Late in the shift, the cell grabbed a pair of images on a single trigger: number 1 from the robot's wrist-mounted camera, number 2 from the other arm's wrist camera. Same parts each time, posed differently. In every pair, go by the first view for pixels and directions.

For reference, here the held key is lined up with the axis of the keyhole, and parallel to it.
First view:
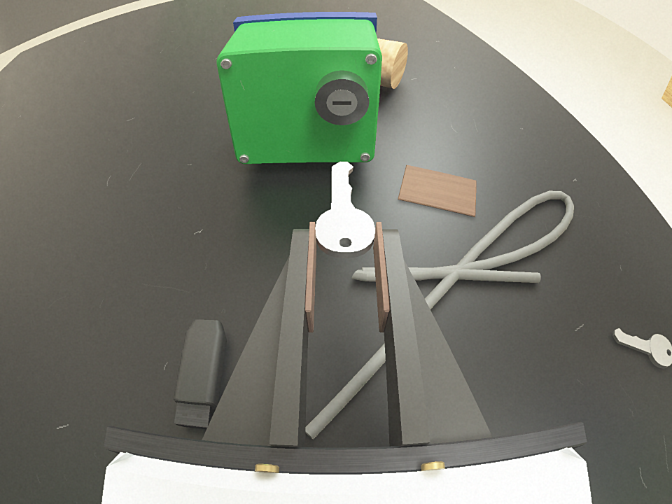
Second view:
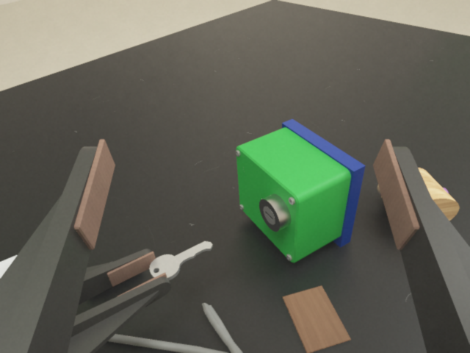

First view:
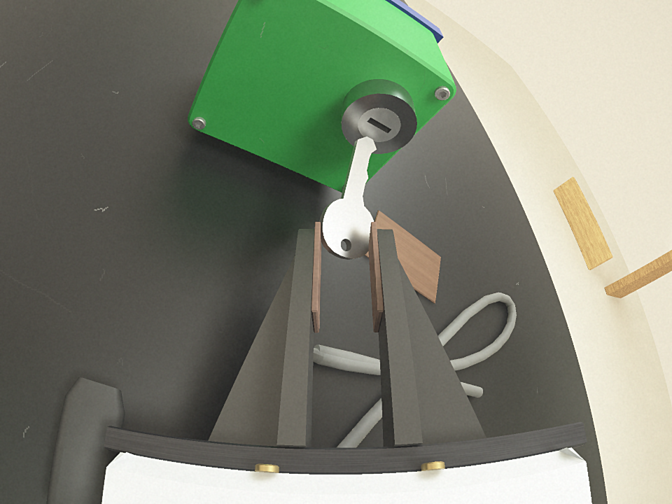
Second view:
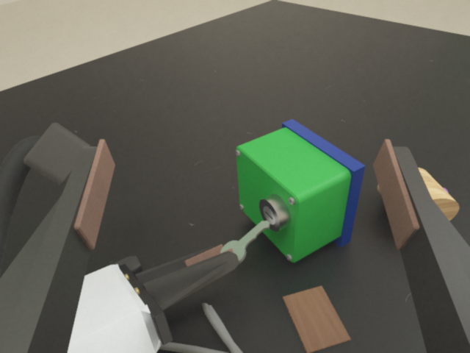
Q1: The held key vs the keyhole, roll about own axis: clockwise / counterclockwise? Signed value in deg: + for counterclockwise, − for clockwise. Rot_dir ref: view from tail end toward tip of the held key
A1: -0.1
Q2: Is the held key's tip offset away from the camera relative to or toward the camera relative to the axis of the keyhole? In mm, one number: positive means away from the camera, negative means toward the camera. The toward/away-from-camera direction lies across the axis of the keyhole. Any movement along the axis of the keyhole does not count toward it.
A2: 5.5
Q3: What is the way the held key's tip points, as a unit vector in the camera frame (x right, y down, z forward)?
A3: [0.22, -0.94, 0.25]

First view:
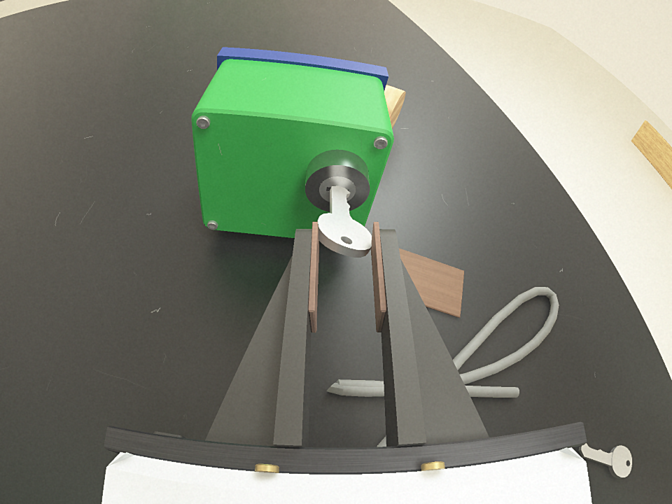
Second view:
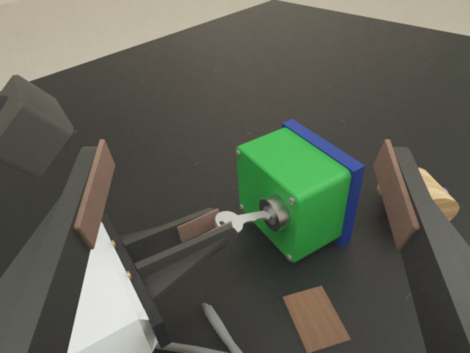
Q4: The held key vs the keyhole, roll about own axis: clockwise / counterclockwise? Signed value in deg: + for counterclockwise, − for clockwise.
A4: -12.1
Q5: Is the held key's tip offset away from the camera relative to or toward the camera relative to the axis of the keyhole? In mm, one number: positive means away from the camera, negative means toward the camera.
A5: -1.2
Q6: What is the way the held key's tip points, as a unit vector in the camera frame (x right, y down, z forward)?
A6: [-0.02, -0.58, 0.82]

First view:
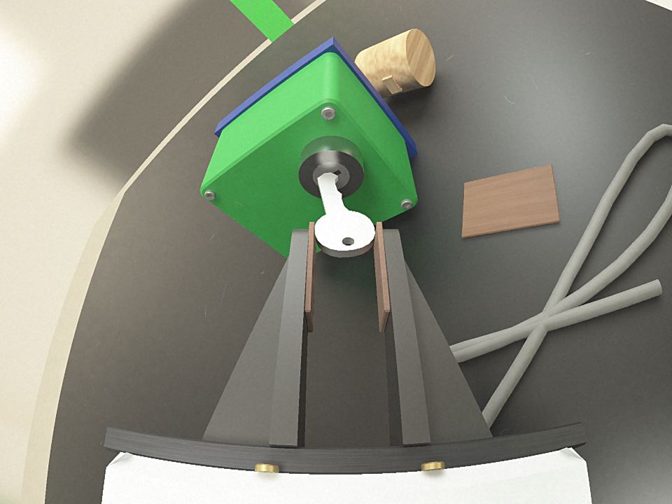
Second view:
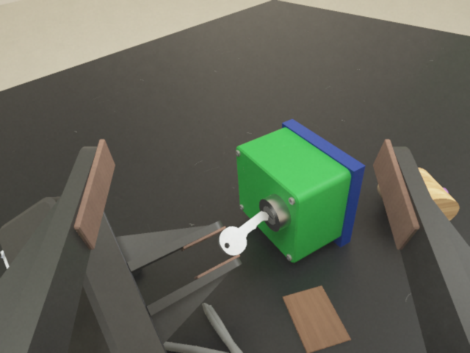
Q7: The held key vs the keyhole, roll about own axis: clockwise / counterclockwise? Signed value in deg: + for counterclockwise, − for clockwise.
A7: -36.6
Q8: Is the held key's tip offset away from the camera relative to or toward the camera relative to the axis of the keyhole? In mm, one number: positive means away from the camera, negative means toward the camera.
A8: -2.8
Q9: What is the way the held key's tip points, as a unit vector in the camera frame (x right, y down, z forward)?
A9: [-0.17, -0.70, 0.69]
